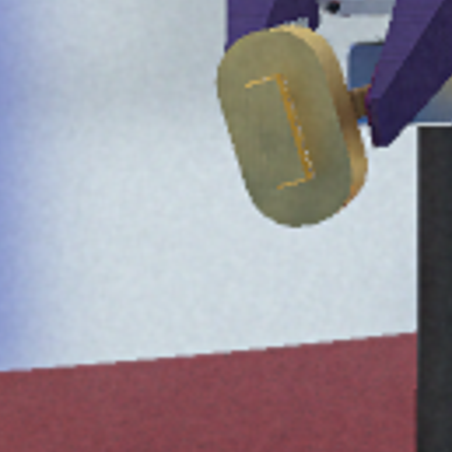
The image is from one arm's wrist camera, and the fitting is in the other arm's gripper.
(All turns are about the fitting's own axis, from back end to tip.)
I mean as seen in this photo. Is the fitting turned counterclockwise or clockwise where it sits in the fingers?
counterclockwise
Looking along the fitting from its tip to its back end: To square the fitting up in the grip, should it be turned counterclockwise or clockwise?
clockwise
